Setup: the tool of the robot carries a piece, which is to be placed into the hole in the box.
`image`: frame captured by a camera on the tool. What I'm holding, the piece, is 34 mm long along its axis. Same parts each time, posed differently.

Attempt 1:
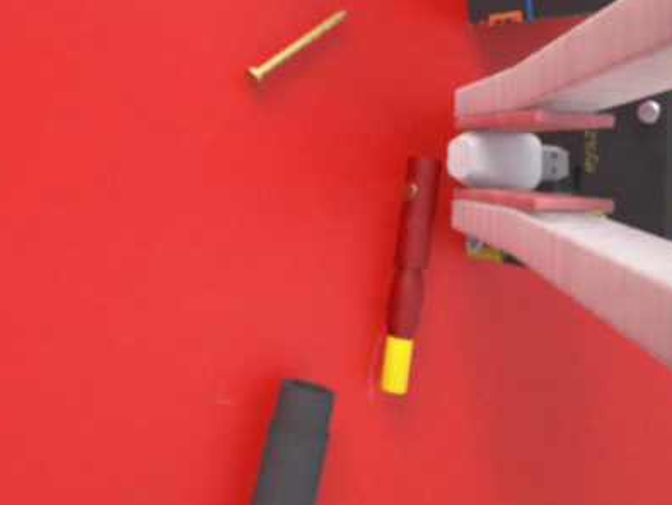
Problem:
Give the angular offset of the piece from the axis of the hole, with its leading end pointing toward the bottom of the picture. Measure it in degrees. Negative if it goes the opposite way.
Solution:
0

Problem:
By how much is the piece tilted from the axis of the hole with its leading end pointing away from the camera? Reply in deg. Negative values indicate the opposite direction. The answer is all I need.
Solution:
0

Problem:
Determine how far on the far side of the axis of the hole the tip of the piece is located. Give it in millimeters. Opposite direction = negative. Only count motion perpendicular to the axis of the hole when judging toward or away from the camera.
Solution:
-0.9
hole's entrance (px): x=567, y=178
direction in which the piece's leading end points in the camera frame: [0.80, 0.08, 0.59]

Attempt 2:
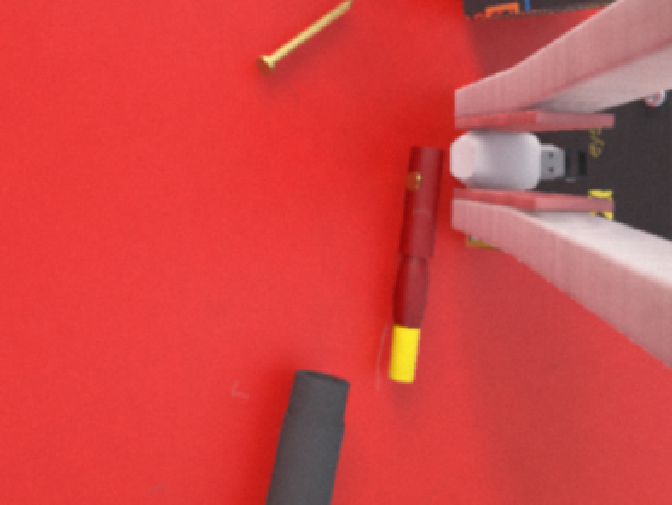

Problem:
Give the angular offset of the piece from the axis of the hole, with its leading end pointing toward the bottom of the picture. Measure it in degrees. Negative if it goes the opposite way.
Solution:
0

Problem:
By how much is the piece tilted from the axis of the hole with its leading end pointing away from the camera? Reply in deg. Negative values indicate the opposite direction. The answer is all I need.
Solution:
0

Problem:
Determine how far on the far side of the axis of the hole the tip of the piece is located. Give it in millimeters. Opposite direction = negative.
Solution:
0.0
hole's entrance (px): x=572, y=163
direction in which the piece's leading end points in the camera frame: [0.76, 0.07, 0.64]

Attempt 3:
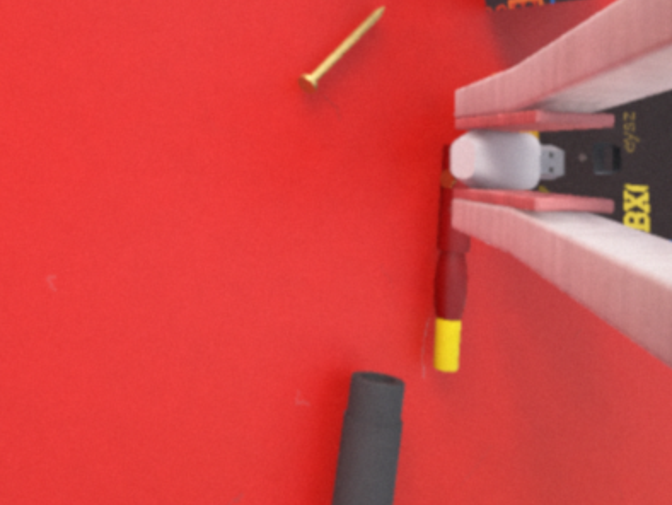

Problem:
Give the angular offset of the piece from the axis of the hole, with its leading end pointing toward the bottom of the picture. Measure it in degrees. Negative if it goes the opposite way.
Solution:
6

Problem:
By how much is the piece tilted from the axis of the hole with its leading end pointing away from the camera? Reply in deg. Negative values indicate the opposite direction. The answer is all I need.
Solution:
-1

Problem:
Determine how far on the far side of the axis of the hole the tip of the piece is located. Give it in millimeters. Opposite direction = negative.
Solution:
3.7
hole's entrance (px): x=606, y=158
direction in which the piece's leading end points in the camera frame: [0.76, 0.07, 0.64]

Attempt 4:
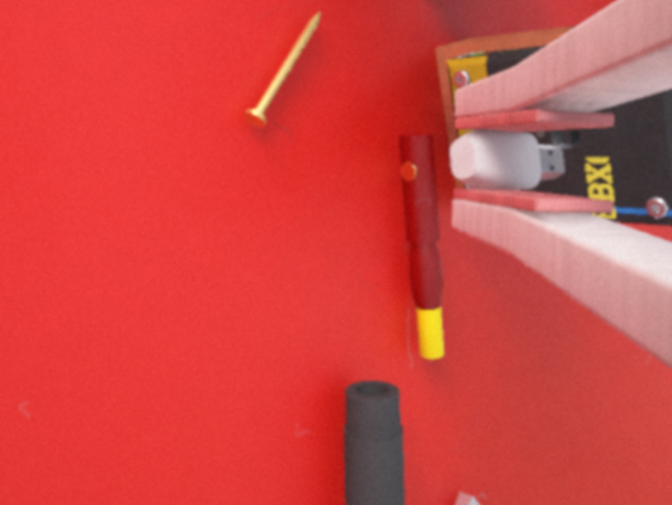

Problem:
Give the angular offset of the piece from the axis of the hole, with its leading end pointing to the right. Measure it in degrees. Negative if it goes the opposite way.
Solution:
11

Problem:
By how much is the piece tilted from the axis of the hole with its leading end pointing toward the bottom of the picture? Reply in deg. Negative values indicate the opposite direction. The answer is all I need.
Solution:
14

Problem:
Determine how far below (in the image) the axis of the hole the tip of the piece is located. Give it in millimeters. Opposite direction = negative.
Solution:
3.8
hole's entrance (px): x=564, y=133
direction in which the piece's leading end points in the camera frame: [0.76, 0.07, 0.64]
